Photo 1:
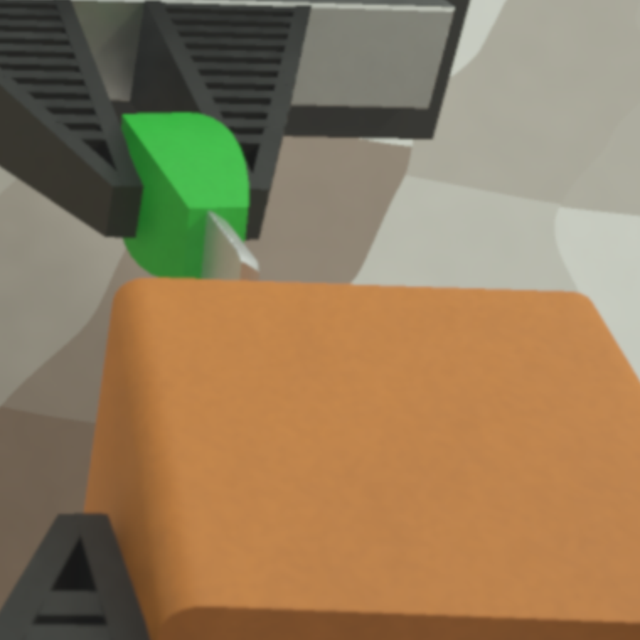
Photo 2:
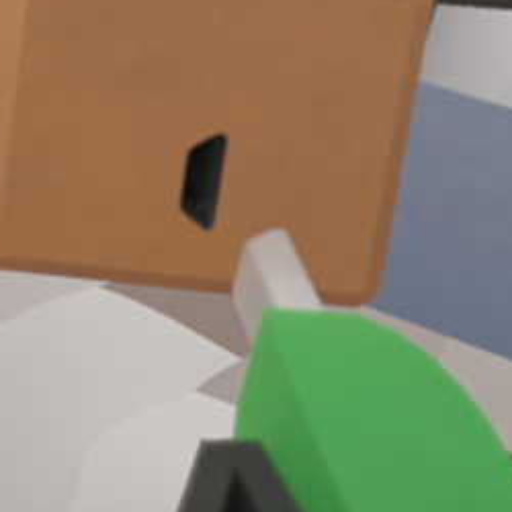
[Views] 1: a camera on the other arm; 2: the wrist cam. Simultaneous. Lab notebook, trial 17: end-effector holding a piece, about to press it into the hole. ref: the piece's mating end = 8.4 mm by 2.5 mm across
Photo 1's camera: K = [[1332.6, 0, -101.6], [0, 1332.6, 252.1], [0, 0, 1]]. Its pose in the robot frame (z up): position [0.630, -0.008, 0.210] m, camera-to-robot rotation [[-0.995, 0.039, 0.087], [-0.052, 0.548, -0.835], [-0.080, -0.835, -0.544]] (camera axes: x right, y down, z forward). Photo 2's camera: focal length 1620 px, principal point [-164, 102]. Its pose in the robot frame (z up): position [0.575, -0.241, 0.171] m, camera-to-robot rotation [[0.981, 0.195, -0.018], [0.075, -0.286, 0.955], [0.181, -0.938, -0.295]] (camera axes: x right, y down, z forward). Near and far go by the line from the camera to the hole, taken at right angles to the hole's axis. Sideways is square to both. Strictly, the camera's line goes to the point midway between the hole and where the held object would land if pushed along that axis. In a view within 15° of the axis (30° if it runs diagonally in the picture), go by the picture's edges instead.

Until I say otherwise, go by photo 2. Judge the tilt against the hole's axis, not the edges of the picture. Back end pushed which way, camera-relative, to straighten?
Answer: Toward the camera.
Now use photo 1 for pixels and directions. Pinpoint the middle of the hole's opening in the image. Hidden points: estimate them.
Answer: [292, 453]
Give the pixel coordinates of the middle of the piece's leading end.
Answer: [248, 290]
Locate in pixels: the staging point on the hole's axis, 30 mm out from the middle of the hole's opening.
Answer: [237, 253]
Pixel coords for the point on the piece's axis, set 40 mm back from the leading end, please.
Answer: [157, 163]
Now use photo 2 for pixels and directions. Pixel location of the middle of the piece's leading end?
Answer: [252, 265]
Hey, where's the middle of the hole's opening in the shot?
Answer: [202, 181]
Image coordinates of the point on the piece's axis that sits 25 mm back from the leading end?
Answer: [348, 483]
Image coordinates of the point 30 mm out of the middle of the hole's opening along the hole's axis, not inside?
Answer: [269, 295]
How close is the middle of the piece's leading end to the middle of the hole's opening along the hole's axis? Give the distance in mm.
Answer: 23.5 mm
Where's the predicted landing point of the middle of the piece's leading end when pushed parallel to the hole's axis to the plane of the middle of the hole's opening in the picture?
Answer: [202, 180]
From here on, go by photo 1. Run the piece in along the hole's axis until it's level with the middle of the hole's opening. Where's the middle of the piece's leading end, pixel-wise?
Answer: [292, 453]
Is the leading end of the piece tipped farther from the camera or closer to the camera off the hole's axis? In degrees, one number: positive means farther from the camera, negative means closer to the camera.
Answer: -11
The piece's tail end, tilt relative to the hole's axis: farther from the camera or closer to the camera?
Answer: Farther
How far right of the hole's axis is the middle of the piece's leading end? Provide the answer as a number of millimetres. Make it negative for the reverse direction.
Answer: 0.0
